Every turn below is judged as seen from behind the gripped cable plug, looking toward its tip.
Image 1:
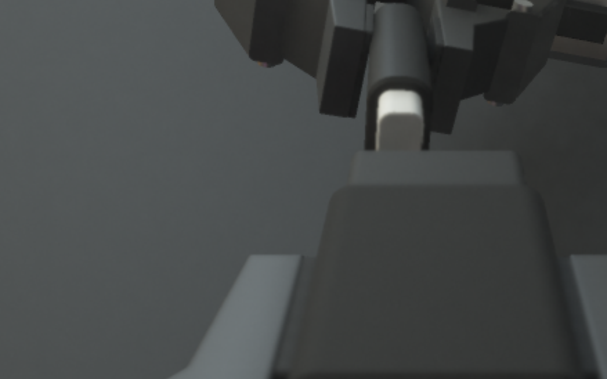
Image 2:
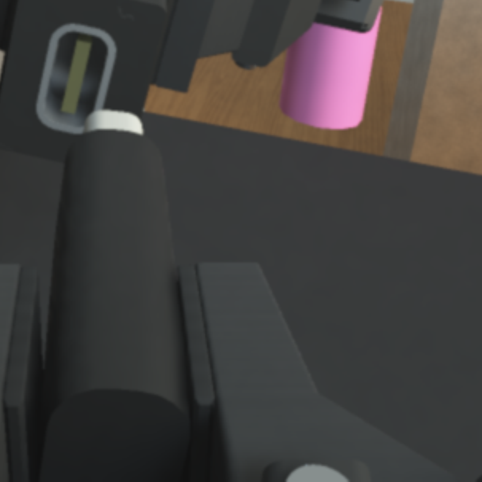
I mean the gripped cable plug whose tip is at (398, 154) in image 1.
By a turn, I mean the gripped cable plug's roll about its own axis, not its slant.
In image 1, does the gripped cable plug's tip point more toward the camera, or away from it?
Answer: toward
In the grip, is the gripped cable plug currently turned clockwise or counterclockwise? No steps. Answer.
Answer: clockwise
